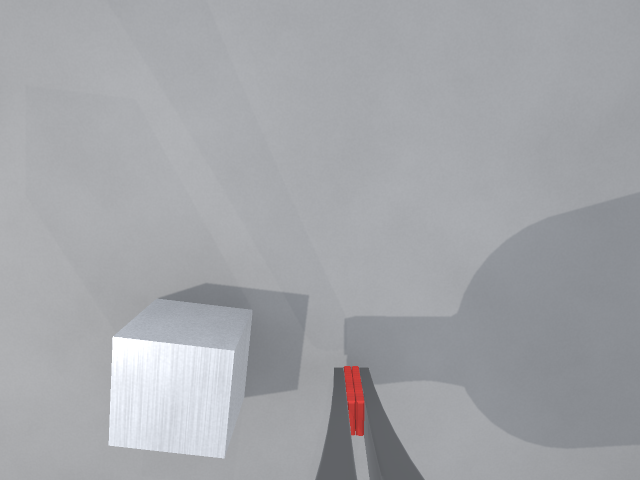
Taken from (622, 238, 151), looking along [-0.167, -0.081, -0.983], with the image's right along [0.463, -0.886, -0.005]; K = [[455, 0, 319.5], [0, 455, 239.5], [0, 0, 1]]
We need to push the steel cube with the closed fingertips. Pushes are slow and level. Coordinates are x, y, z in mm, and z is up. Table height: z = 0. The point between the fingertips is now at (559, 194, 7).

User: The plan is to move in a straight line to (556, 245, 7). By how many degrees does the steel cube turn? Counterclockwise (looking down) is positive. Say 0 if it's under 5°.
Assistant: 29

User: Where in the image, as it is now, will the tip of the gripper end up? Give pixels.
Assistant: (213, 324)

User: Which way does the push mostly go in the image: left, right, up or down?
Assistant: left
